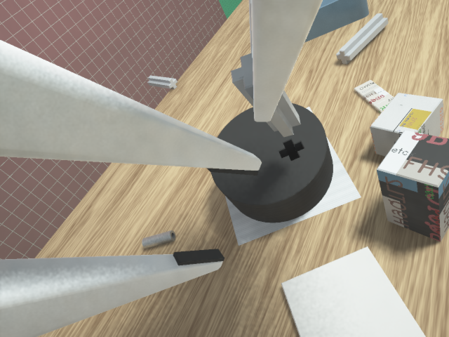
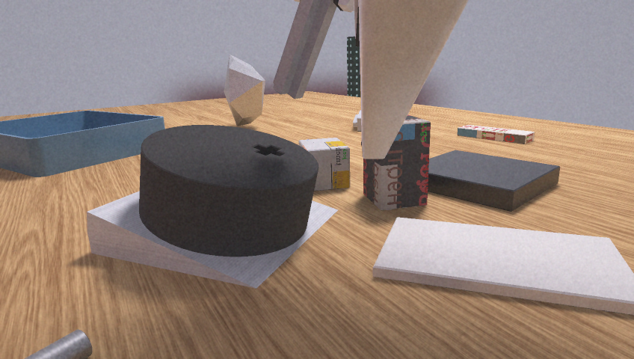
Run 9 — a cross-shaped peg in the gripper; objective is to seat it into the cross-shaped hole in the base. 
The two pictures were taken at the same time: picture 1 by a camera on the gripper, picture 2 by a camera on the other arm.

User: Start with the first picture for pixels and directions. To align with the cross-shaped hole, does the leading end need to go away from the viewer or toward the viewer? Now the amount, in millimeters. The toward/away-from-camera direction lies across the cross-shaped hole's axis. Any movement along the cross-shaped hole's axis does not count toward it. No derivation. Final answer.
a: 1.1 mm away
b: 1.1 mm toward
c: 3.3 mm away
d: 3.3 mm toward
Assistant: c
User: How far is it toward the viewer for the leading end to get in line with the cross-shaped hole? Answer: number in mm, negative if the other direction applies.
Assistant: -3.3
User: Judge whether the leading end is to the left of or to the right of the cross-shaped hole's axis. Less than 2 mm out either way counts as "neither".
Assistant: Right
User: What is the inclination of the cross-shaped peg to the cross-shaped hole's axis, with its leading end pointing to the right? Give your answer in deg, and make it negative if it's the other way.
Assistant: 6
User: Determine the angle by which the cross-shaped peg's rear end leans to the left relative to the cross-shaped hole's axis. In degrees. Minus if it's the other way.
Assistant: 6
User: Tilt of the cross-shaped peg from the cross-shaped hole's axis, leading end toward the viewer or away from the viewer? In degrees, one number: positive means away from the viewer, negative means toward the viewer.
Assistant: 14
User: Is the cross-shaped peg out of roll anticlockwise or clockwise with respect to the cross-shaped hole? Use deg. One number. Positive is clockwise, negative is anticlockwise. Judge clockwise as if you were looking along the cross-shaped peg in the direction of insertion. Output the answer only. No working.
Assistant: 14
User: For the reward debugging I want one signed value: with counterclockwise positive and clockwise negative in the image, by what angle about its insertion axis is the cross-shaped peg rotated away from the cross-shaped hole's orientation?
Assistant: -14°
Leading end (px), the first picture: (286, 124)
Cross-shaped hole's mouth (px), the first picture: (291, 149)
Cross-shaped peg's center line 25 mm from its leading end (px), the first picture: (273, 105)
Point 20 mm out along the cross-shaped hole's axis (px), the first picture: (283, 131)
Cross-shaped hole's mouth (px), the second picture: (268, 149)
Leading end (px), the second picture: (287, 91)
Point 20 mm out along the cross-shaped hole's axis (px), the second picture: (274, 109)
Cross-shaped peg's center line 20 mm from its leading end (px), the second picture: (301, 50)
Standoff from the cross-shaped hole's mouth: 29.1 mm
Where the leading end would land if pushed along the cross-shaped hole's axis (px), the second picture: (277, 150)
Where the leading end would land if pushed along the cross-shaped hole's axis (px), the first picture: (298, 151)
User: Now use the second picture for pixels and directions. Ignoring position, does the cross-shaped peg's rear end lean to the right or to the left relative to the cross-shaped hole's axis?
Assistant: Right
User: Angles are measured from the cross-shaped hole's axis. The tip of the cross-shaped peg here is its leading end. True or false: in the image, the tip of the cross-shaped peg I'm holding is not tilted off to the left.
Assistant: False
